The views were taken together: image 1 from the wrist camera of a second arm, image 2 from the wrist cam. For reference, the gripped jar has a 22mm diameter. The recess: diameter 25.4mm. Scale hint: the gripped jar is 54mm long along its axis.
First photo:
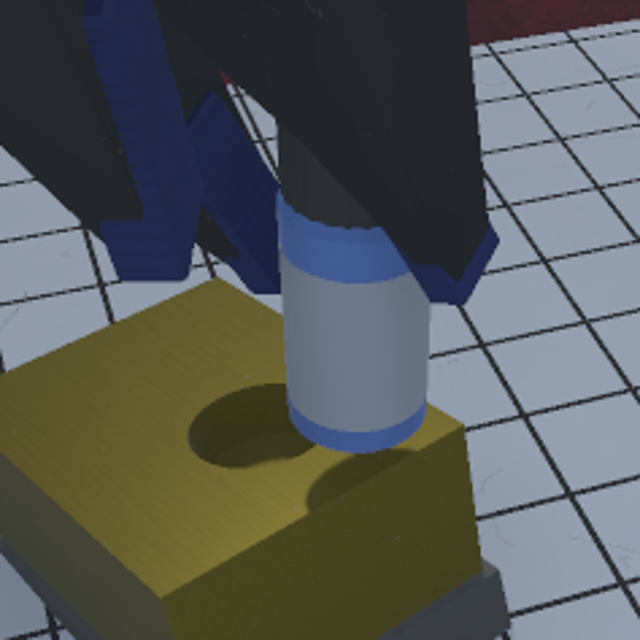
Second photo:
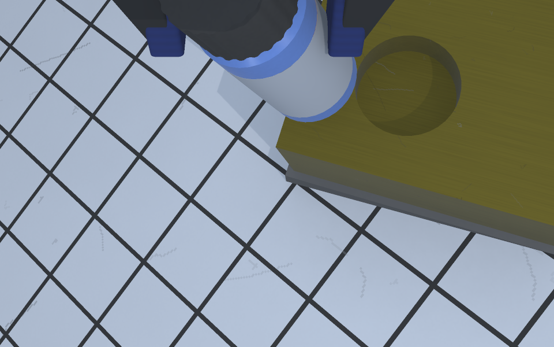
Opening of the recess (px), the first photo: (261, 424)
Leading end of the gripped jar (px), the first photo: (357, 415)
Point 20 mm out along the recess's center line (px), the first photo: (236, 323)
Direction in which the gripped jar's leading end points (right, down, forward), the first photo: [-0.08, 0.70, 0.71]
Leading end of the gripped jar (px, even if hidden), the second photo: (313, 79)
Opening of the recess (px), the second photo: (407, 84)
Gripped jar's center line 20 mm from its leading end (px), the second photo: (285, 48)
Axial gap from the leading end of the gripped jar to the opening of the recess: 8 mm
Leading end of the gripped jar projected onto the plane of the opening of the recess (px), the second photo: (316, 89)
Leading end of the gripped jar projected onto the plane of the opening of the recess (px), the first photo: (365, 455)

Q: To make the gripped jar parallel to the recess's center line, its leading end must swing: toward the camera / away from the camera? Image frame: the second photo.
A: Away

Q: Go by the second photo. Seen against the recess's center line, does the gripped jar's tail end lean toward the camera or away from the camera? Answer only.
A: Away

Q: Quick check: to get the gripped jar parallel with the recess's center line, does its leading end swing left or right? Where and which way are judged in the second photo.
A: Left

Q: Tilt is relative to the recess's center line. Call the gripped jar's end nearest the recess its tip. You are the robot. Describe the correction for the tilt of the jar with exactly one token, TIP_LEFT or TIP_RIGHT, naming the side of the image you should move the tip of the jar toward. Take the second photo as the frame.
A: TIP_LEFT

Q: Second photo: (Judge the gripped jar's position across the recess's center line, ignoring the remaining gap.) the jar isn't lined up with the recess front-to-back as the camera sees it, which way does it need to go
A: forward, toward the camera

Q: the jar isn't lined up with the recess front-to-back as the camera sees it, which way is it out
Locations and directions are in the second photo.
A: back, away from the camera

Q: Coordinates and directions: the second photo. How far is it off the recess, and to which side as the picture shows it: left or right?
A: 22 mm to the left

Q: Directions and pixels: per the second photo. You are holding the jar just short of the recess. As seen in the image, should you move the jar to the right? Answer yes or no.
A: Yes

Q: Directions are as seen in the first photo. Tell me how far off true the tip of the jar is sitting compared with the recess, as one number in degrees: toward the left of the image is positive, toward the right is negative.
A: 7°

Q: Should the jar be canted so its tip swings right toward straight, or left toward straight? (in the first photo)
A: Right

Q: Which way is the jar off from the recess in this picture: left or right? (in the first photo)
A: right

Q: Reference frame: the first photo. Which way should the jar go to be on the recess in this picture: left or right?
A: left
